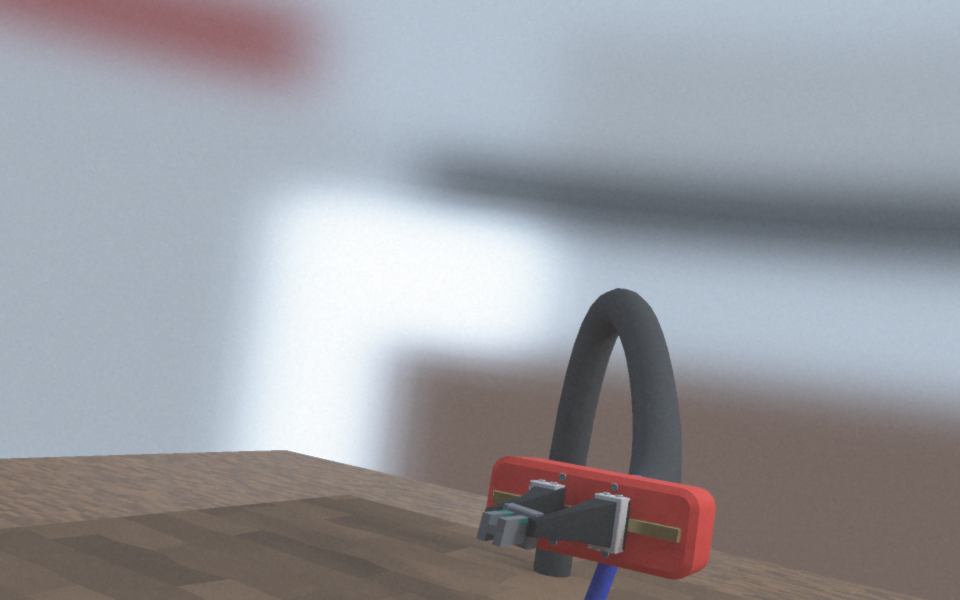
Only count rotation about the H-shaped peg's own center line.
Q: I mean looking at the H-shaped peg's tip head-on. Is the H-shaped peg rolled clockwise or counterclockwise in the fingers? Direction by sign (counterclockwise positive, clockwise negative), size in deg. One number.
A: -6.0
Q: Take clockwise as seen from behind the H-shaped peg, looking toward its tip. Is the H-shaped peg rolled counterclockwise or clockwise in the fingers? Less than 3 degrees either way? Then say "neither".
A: counterclockwise
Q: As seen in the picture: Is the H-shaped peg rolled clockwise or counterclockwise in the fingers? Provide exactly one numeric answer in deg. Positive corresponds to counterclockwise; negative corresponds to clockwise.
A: -6.0
